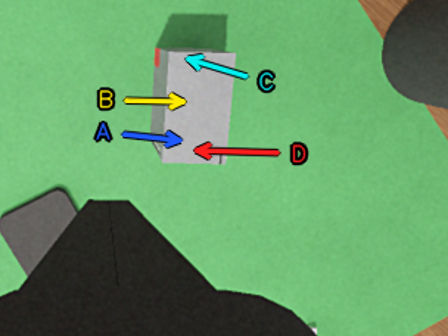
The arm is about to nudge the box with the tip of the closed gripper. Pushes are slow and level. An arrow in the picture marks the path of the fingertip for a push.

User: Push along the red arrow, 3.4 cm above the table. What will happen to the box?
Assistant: It slides, and turns clockwise by about 25° (seen from above).
